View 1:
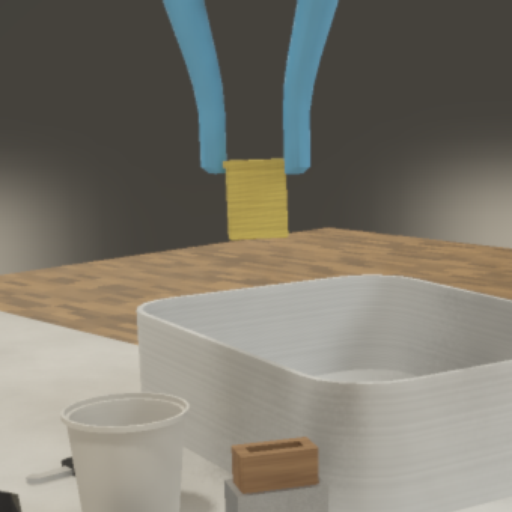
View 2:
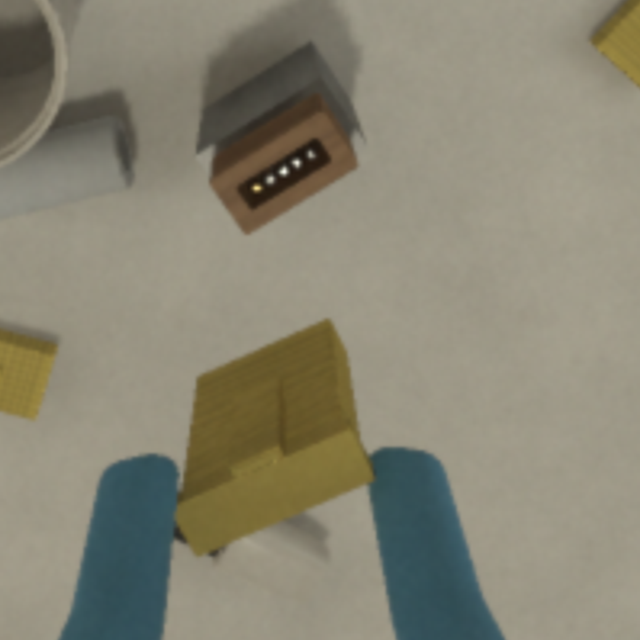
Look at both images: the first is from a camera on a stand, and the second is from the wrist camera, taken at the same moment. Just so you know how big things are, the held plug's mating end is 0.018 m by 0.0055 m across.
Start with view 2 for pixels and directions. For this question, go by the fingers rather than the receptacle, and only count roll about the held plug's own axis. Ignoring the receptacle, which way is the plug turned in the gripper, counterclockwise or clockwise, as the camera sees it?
It's turned counterclockwise in the gripper.
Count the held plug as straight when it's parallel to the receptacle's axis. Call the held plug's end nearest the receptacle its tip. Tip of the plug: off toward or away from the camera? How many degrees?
Away, 2°
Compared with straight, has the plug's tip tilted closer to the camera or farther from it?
Farther from the camera.
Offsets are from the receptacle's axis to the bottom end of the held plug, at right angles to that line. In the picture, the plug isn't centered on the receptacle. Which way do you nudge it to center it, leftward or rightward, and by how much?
Rightward, 3.8 mm
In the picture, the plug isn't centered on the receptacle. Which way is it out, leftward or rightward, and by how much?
Leftward, 3.8 mm
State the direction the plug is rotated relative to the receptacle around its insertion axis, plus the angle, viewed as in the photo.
clockwise, 7°
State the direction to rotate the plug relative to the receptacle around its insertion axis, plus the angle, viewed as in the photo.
counterclockwise, 7°
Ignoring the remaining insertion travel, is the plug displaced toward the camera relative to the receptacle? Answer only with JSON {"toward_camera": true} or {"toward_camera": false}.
{"toward_camera": true}
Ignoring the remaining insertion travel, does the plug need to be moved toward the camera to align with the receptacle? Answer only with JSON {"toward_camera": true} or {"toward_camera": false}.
{"toward_camera": false}
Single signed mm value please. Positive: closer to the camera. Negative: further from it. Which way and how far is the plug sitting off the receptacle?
2.2
